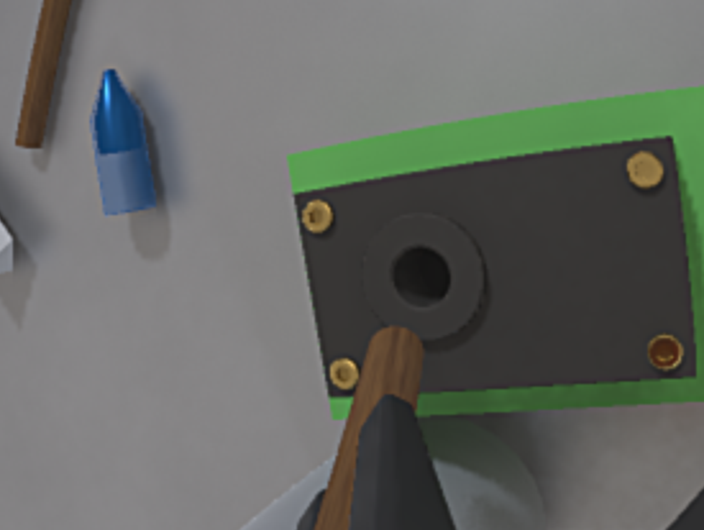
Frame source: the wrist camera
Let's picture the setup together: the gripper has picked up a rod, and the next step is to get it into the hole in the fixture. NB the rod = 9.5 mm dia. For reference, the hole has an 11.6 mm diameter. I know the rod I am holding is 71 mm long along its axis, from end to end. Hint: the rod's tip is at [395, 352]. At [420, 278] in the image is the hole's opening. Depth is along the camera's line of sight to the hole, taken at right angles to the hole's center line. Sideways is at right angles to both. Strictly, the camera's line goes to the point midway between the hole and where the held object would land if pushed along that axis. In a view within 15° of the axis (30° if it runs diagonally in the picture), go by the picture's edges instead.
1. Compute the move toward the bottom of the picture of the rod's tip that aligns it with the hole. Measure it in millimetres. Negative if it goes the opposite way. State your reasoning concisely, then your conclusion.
Tip at [395, 352], hole at [420, 278]
Gap along the axis ≈ 17.5 mm
Pushed straight in, it lands at [428, 332]
Its miss has a component of 51.8 px toward the bottom of the picture
Scale that way ≈ 5.27 px/mm
Offset = 51.8 / 5.27 = 9.8 mm
Answer: -9.8
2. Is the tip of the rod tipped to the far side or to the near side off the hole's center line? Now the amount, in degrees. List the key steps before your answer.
Tip at [395, 352]
10 mm back along its center line: [390, 376]
If it were straight, that would be at [373, 366]
The difference has a component of 9.3 px to the near side
At about 5.62 px/mm, that's 9.3 / 5.62 = 1.7 mm
Its back end leans asin(1.7 / 10) = 10° that way, so its tip points to the far side
Answer: Far side, 10°
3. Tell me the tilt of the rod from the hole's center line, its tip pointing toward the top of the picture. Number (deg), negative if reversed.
16
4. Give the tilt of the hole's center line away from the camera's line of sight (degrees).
21°
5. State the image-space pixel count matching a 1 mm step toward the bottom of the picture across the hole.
5.3
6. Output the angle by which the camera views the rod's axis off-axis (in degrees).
23°
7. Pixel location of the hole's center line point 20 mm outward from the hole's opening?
[380, 294]
